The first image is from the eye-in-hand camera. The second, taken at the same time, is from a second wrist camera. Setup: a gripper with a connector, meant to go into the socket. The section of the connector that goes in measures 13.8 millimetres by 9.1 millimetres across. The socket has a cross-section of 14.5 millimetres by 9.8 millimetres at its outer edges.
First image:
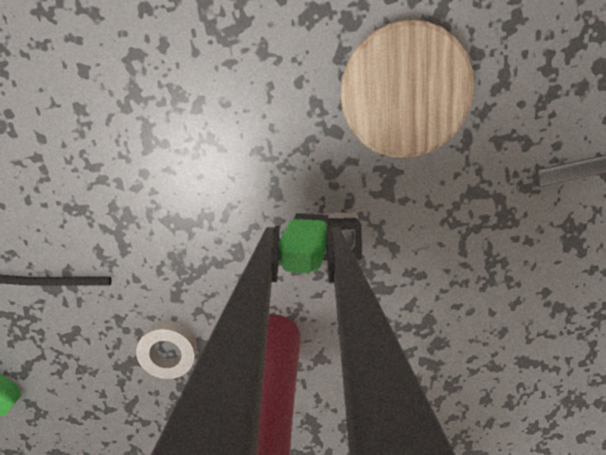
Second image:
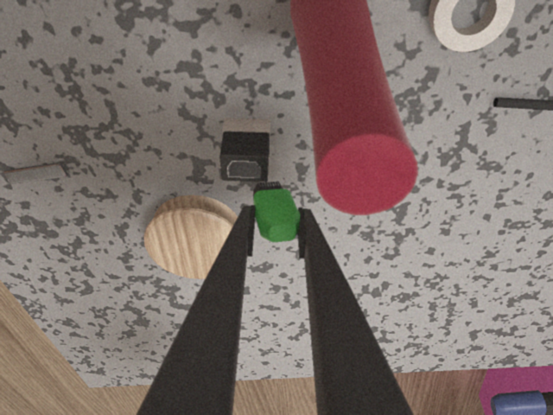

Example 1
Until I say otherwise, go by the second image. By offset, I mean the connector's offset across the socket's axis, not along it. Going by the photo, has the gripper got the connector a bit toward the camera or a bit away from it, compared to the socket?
A bit away from the camera, 9 mm.

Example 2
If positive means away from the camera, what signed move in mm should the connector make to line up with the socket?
-9 mm
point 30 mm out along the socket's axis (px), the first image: [343, 257]
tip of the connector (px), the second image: [268, 190]
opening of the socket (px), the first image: [337, 242]
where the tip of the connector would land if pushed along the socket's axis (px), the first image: [312, 221]
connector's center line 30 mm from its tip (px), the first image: [298, 258]
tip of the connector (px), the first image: [312, 223]
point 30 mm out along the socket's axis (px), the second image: [239, 222]
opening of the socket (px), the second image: [244, 169]
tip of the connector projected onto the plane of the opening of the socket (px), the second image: [268, 184]
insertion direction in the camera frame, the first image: [0.00, -0.16, 0.99]

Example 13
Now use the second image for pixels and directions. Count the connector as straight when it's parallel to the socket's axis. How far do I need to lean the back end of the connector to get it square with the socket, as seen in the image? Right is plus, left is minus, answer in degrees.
-11°

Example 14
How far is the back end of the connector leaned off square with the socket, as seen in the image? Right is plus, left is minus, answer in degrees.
11°
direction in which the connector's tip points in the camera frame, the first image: [0.20, -0.44, 0.88]
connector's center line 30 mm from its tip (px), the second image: [281, 228]

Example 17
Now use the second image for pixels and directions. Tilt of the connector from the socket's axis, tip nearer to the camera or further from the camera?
further

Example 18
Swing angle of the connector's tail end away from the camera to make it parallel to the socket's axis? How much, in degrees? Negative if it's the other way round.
+18

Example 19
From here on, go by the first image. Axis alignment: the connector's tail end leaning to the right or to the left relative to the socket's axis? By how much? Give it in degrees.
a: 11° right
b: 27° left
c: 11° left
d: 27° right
c

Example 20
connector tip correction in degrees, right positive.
-11

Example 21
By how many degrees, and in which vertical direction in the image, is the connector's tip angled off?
17° up

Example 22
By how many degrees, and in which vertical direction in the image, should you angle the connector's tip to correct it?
17° down
